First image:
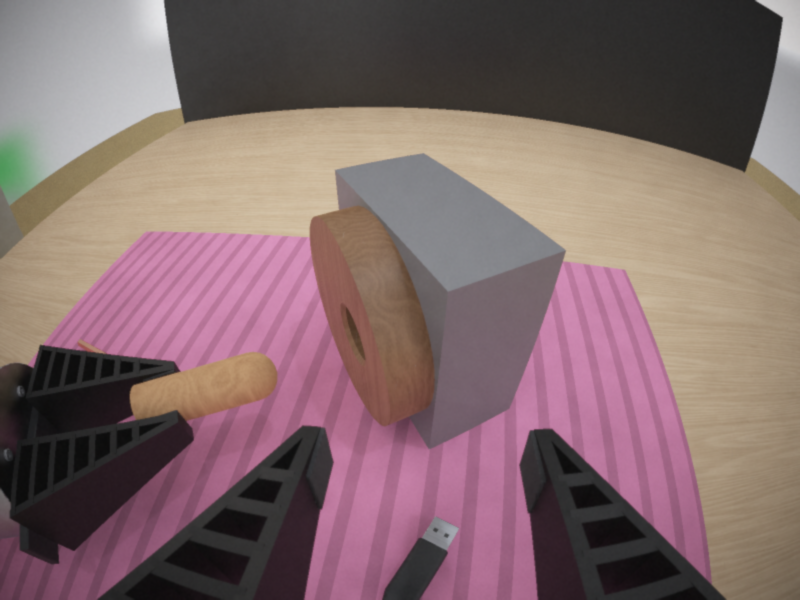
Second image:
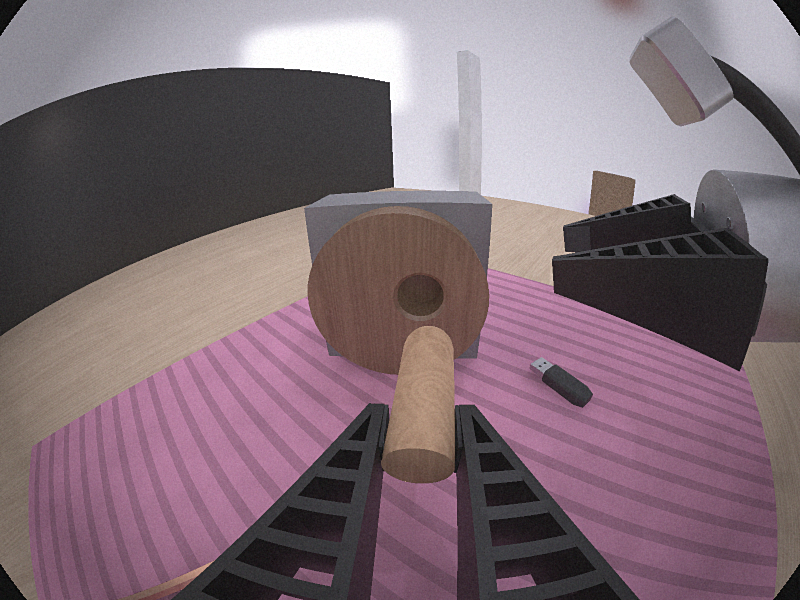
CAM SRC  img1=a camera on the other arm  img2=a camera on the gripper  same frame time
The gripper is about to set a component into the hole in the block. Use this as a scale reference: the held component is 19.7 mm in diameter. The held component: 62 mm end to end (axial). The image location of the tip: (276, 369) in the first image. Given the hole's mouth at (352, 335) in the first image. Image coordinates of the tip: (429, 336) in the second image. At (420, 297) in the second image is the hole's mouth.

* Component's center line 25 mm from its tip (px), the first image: (218, 386)
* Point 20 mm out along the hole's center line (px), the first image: (307, 350)
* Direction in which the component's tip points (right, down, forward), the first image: [0.92, -0.27, 0.29]
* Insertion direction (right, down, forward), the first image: [0.90, -0.30, 0.33]
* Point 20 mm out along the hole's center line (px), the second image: (419, 318)
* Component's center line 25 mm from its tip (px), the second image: (426, 377)
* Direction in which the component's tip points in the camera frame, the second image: [0.12, -0.47, 0.87]
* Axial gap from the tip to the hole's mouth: 35 mm
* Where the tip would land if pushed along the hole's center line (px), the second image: (428, 297)
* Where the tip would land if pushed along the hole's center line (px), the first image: (356, 341)
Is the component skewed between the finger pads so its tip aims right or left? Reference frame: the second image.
Right
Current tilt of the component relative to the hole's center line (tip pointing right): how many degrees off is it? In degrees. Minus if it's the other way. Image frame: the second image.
+3
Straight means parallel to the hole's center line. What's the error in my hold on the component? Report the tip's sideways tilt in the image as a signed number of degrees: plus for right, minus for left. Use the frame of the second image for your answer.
3°
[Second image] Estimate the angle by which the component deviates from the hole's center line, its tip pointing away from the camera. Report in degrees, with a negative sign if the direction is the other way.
0
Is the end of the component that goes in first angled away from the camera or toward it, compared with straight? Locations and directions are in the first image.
toward
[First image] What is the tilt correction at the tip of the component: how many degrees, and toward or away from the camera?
2° away from the camera
